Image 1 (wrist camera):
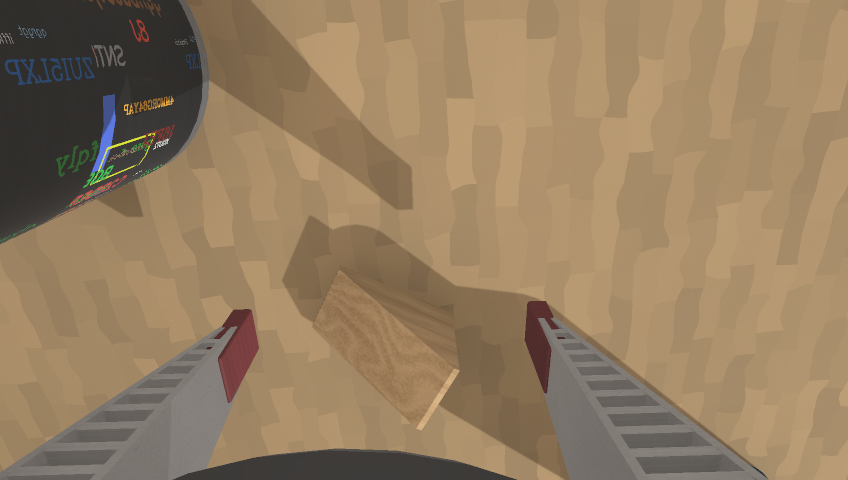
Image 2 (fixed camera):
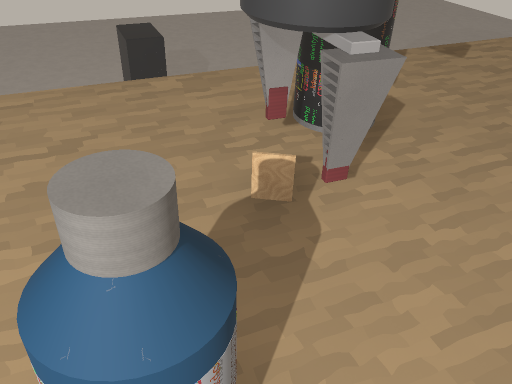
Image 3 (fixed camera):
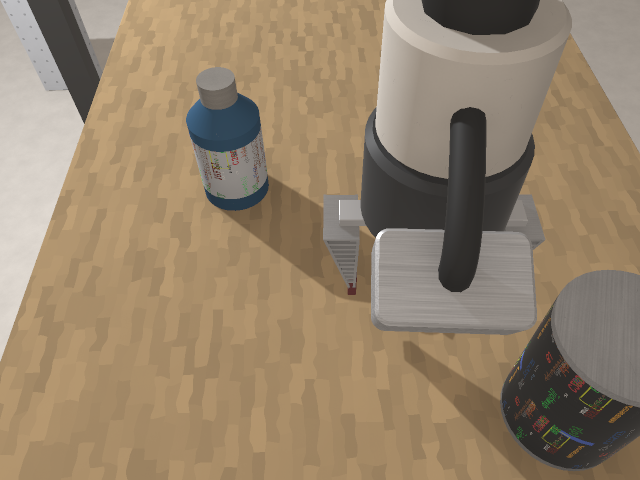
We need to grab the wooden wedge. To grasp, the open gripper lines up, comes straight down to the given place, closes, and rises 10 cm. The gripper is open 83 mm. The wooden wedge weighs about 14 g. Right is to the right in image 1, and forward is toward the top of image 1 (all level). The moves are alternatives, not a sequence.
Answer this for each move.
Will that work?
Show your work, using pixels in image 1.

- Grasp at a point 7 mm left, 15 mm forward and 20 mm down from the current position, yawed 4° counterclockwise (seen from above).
Open fingertips: (250, 266) and (495, 243)
Their height above the table: 9 mm
Way in: clear.
Between the pads: nothing. They close 6 mm to the side of it.
Answer: No

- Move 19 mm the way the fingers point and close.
Open fingertips: (273, 297) and (513, 291)
Their height above the table: 10 mm
Way in: clear.
The fingers overlap it by 11 mm from their tips.
They meet a corner or a slope.
That's too steep for friction to hold.
Answer: No
